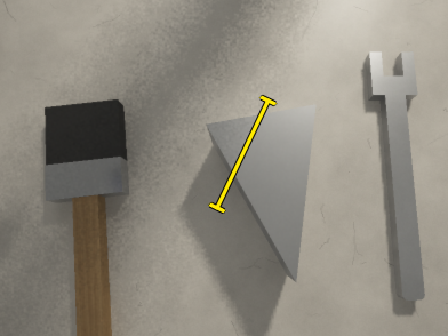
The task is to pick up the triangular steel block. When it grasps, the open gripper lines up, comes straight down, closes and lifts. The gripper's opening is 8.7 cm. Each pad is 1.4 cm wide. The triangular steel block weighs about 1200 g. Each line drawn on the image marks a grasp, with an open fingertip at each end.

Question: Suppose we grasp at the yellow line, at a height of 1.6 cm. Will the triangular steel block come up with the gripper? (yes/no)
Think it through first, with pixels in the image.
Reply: Open fingertips: (217, 207) and (268, 100)
Way in: clear.
The fingers overlap it by 2.5 cm from their tips.
They meet a corner or a slope.
That's too steep for friction to hold.
Answer: no
